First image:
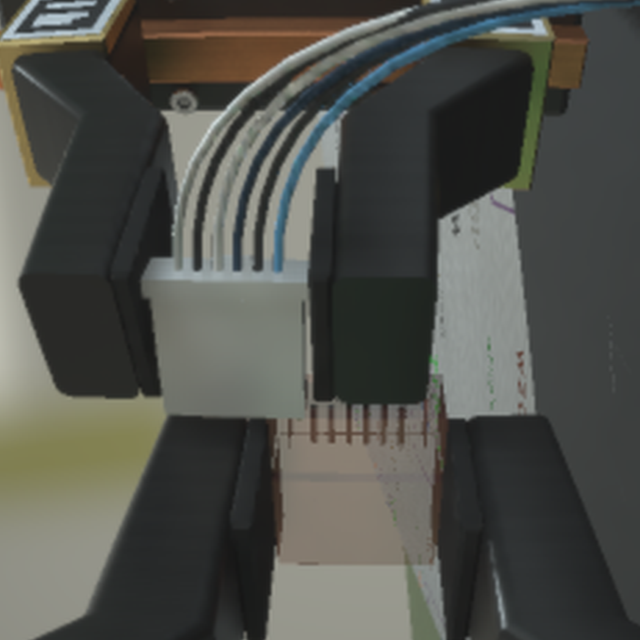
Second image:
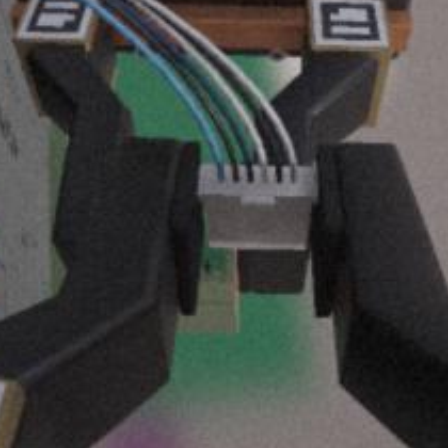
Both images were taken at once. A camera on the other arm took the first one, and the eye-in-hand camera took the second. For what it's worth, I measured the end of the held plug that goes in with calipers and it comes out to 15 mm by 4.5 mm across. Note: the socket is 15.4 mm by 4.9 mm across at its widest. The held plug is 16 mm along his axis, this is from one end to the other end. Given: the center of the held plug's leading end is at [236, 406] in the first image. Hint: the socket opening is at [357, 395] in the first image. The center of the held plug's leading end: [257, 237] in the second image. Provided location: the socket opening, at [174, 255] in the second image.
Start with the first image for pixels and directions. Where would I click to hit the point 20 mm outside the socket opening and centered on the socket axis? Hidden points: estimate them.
[359, 230]

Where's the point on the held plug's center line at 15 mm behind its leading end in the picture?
[228, 282]

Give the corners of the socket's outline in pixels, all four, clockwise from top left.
[290, 382], [425, 384], [428, 409], [287, 407]

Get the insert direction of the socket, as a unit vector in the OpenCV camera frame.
[-0.02, 0.89, 0.46]

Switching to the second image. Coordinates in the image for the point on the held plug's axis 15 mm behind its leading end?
[257, 186]

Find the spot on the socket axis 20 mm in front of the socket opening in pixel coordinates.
[160, 186]

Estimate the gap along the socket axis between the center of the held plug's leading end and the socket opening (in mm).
1 mm

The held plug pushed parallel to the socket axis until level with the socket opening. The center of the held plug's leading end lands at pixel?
[257, 239]

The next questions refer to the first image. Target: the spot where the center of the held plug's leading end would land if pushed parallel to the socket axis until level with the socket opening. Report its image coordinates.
[237, 412]

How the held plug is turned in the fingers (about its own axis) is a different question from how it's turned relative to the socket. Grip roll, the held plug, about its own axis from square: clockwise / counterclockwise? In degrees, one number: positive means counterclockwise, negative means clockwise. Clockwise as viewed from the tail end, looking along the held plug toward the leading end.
0

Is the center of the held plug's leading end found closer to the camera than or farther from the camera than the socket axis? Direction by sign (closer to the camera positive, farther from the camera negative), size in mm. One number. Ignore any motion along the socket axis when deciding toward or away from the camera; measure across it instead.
2

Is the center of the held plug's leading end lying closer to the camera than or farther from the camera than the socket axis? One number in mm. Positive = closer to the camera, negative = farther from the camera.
2

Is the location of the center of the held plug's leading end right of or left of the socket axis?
left
